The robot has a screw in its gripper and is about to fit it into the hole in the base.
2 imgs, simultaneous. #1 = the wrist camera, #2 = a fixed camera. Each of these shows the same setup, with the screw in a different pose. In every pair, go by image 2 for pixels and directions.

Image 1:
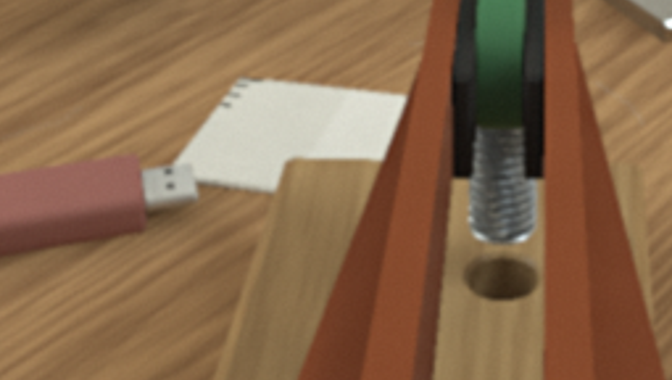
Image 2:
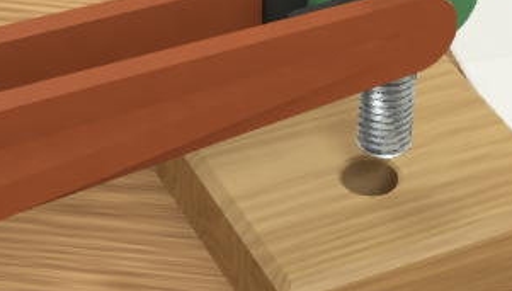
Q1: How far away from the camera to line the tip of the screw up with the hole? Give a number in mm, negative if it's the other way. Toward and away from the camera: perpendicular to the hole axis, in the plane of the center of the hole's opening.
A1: -1.1
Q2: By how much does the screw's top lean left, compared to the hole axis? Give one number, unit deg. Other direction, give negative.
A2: -0.2
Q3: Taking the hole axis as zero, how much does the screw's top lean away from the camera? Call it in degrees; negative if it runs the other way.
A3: -0.1
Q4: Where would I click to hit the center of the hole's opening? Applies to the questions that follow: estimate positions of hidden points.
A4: (369, 175)
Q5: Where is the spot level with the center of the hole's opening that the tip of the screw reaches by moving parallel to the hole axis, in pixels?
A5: (381, 171)
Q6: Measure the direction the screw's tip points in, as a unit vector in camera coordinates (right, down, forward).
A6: [-0.05, 0.81, 0.58]

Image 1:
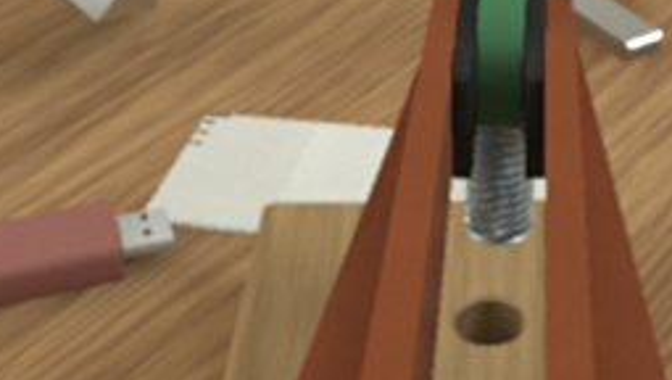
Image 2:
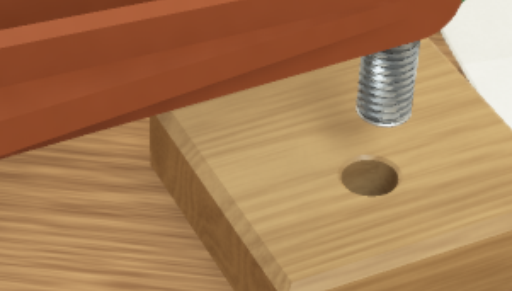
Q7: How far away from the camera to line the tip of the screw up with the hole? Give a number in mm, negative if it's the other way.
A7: 0.6
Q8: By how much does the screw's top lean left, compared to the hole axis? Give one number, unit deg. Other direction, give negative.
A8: -2.1
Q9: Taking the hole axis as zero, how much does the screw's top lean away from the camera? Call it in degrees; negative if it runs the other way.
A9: -0.4
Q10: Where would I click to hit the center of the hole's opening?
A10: (369, 175)
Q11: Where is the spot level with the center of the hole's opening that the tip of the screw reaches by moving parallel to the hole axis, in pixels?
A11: (378, 178)
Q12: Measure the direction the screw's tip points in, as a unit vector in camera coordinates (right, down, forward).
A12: [-0.08, 0.81, 0.59]

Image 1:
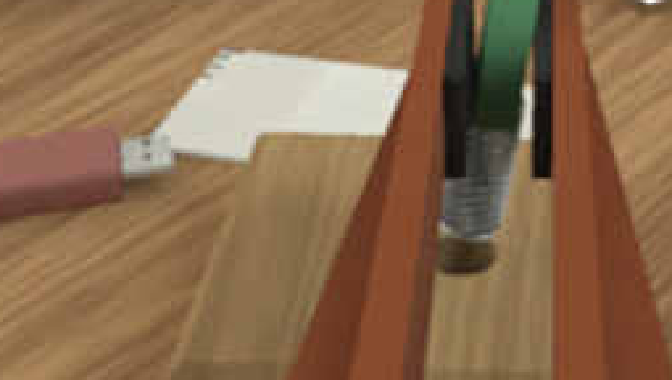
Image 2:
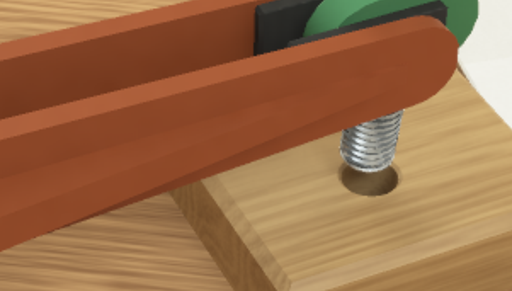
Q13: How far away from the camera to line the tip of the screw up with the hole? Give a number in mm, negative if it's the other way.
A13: 1.4
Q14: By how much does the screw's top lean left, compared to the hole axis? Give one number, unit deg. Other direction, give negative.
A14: -5.0
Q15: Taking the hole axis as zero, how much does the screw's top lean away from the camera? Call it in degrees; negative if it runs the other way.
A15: -8.6
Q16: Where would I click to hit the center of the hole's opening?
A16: (369, 175)
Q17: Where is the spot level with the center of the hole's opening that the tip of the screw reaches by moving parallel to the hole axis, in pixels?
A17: (364, 181)
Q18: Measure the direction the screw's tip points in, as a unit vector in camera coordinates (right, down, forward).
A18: [-0.13, 0.71, 0.69]

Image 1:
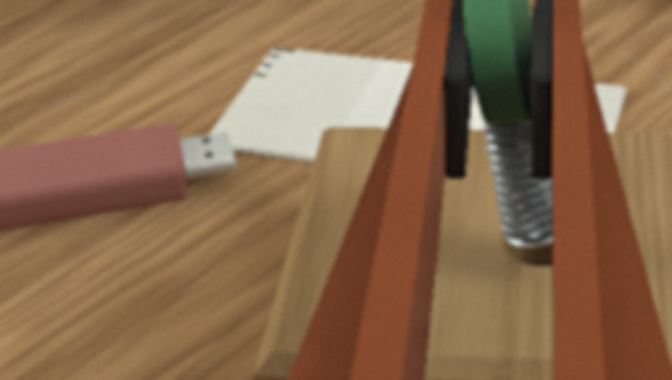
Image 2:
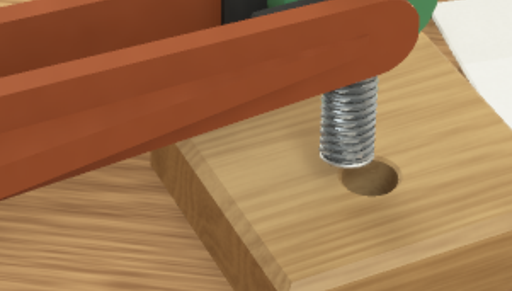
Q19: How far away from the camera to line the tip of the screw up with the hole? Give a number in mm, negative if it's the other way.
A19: 1.4
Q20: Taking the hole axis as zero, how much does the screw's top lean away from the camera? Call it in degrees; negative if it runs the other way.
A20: 10.8
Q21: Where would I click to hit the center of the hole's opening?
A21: (369, 175)
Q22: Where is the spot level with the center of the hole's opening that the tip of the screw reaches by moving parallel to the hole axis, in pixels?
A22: (345, 179)
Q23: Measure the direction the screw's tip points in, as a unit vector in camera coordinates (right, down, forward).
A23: [-0.05, 0.91, 0.42]
